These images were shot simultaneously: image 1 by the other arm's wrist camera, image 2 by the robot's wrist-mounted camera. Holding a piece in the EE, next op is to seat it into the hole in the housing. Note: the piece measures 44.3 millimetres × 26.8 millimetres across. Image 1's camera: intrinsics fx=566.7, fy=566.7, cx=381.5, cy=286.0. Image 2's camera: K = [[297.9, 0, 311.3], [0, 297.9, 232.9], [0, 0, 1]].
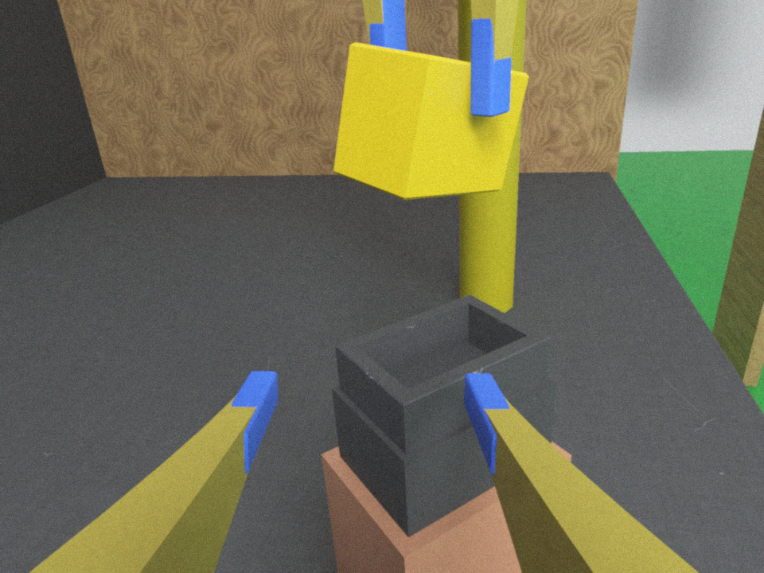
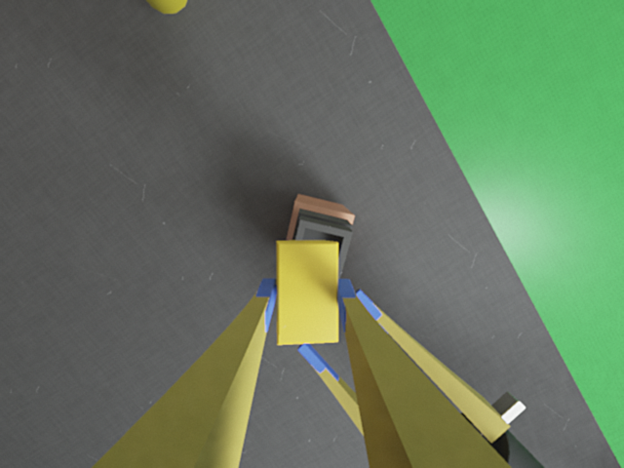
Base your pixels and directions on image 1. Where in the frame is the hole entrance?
(441, 340)
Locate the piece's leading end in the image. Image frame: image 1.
(420, 183)
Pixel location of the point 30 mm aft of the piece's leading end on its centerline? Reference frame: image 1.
(441, 74)
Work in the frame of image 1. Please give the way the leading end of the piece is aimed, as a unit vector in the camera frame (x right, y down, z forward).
[-0.16, 0.91, 0.38]
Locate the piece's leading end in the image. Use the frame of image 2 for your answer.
(300, 280)
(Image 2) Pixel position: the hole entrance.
(317, 262)
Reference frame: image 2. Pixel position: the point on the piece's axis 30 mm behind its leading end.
(307, 291)
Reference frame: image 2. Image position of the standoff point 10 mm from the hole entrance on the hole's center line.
(317, 267)
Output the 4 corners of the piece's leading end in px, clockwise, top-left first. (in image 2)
(277, 242), (323, 241), (323, 318), (277, 320)
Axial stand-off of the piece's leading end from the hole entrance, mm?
47.5 mm
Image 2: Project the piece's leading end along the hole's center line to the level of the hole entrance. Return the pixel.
(302, 257)
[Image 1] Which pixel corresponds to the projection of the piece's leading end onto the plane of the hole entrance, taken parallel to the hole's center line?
(425, 325)
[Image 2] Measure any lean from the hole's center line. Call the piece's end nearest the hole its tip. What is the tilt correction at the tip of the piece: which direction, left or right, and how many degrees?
Right, 7°
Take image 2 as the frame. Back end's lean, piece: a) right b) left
a
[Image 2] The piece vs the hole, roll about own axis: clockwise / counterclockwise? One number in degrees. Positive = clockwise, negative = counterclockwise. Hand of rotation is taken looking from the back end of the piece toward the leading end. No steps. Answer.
-13
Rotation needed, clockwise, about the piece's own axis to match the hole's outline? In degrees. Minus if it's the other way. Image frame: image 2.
13
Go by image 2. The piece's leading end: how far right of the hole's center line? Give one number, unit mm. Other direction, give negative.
-10.2
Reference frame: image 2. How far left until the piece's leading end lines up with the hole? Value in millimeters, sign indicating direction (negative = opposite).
-10.2
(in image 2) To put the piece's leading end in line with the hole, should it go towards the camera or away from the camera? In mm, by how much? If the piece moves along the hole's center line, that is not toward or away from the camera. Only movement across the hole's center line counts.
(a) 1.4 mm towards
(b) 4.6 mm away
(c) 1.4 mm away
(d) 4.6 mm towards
b
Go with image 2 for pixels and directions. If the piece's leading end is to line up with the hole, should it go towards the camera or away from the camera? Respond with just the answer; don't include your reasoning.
away
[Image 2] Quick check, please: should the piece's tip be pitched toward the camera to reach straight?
Yes
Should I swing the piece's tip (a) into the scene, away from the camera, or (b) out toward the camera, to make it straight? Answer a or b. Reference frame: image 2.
b
